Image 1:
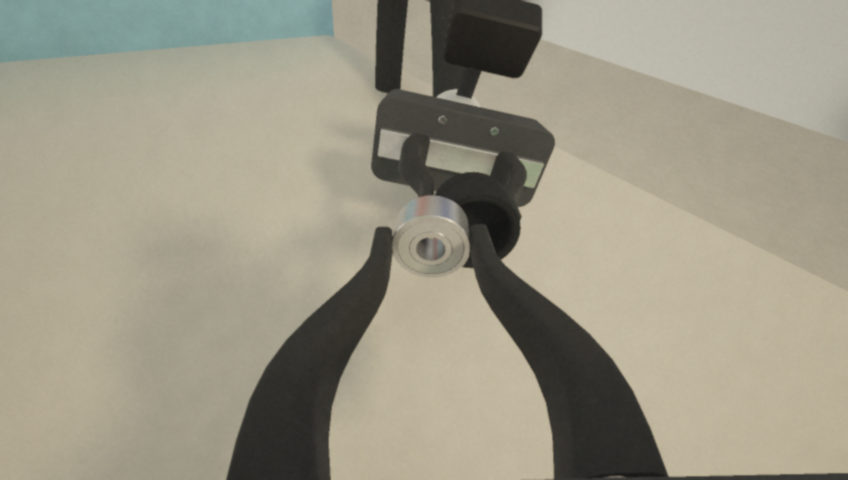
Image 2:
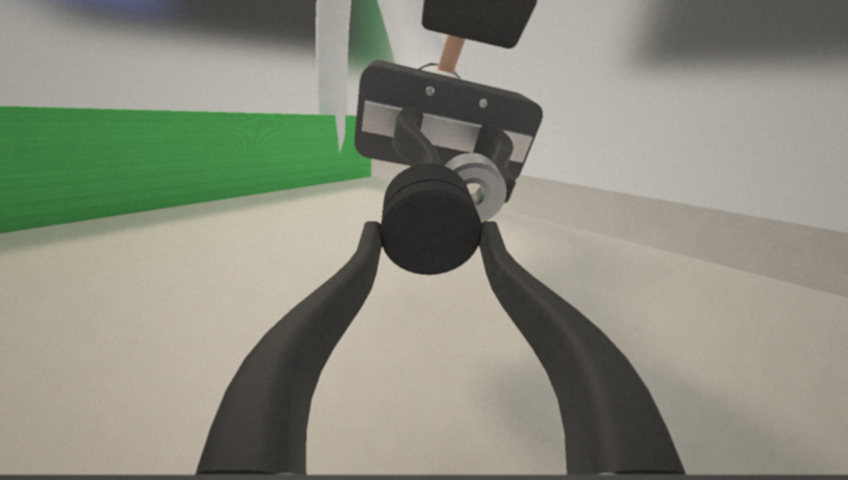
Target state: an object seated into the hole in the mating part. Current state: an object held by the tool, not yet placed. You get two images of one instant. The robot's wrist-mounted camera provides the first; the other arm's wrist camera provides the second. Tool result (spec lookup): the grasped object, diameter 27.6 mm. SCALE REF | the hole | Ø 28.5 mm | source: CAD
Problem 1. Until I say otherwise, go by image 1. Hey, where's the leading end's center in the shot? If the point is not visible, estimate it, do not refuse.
[432, 227]
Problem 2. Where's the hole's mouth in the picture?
[476, 234]
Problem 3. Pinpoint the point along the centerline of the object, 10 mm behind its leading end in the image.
[431, 243]
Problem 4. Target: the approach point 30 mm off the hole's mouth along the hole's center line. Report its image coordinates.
[490, 283]
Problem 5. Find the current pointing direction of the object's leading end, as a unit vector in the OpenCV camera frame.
[0.05, -0.60, 0.80]
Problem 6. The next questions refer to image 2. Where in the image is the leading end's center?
[472, 195]
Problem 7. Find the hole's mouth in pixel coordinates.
[427, 205]
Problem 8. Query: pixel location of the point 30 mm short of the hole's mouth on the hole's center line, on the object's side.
[423, 175]
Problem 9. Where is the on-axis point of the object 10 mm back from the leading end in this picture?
[469, 186]
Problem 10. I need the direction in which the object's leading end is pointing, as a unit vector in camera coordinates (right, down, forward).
[0.00, 0.51, -0.86]
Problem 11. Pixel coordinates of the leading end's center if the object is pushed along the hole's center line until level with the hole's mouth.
[474, 199]
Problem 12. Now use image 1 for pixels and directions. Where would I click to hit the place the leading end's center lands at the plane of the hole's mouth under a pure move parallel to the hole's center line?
[431, 222]
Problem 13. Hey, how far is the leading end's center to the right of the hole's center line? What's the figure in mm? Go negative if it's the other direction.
-17
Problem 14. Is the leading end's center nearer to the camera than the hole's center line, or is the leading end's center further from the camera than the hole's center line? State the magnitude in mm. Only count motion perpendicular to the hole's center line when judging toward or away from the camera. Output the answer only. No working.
nearer, 9 mm
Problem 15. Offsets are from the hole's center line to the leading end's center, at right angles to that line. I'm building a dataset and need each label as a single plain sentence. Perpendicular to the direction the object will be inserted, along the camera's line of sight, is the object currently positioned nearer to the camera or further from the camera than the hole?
It is positioned nearer to the camera.
